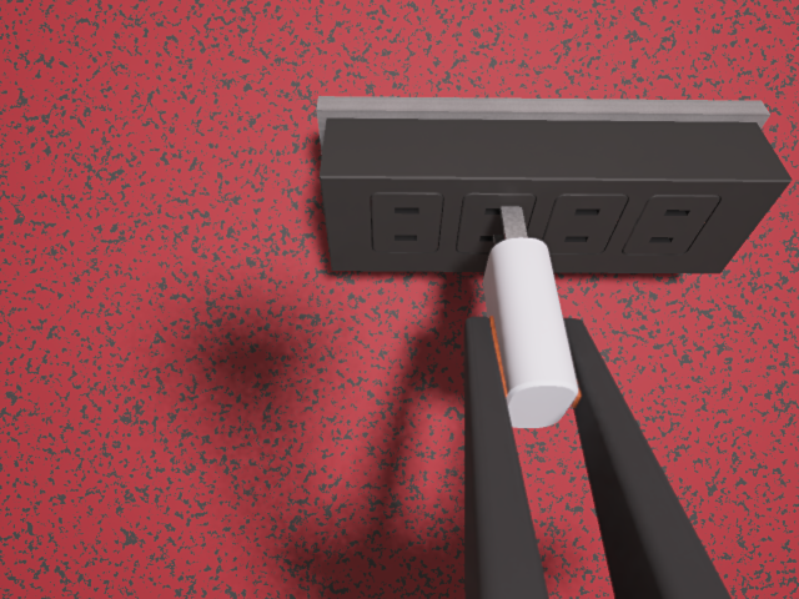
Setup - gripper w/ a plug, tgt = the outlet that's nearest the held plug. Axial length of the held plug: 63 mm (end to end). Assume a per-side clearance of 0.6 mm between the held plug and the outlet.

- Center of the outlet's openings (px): (493, 225)
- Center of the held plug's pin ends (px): (506, 221)
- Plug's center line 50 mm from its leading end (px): (529, 361)
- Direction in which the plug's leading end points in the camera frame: [0.00, -0.80, 0.60]
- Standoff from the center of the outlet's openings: 1.7 mm
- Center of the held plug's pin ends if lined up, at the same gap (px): (494, 229)
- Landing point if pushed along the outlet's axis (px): (506, 218)
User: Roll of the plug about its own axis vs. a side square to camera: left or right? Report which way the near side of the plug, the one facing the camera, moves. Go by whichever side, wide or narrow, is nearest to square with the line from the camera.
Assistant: Right
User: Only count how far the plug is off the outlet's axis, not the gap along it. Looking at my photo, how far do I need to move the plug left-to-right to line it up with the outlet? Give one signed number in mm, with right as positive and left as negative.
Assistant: -4.2 mm
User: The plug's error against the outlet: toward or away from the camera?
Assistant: Toward
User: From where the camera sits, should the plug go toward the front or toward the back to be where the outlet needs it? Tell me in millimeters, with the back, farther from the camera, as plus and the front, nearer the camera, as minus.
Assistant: +2.4 mm
